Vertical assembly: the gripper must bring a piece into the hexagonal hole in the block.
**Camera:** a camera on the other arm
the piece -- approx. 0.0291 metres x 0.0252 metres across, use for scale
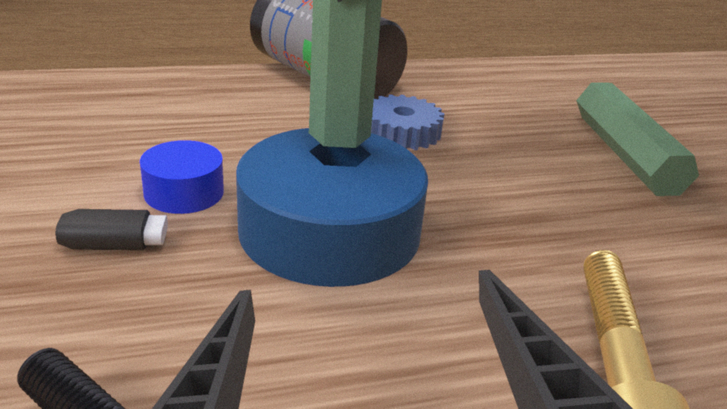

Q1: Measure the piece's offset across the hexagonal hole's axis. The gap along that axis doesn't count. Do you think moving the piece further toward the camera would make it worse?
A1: No
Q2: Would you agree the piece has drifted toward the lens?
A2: No
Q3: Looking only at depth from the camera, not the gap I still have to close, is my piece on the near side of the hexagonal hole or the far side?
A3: It's on the far side.
